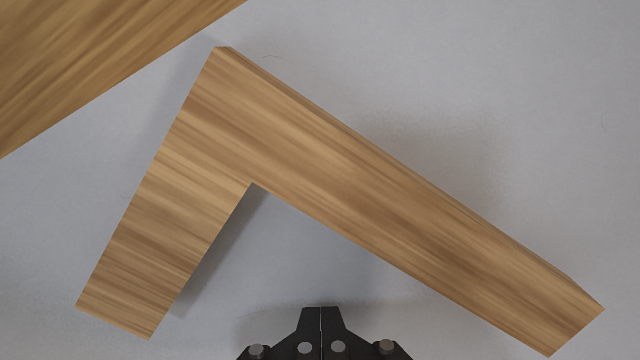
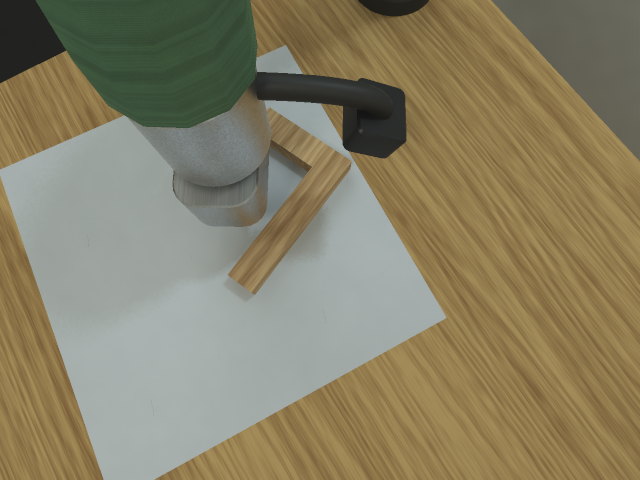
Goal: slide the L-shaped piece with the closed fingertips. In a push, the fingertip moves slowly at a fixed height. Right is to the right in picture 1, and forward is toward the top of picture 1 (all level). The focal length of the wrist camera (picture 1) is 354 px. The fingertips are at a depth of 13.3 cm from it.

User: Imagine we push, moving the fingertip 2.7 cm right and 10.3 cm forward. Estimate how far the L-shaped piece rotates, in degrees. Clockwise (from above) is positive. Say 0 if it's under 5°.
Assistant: -36

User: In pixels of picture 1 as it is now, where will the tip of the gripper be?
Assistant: (421, 19)

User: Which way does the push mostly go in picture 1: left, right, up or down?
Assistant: up

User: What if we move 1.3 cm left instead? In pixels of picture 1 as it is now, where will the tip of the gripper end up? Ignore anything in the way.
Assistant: (286, 319)
